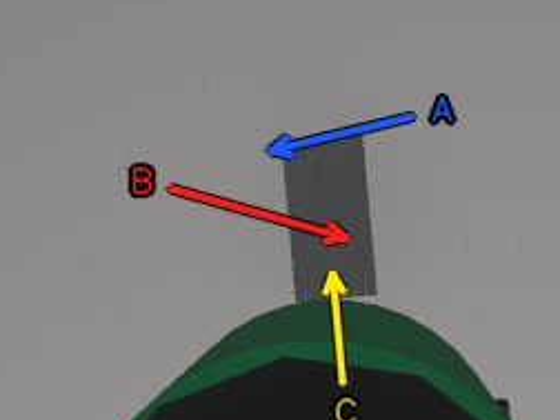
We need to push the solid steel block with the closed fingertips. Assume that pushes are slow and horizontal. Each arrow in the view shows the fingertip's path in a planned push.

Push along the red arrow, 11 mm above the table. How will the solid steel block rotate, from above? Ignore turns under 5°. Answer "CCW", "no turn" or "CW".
CCW
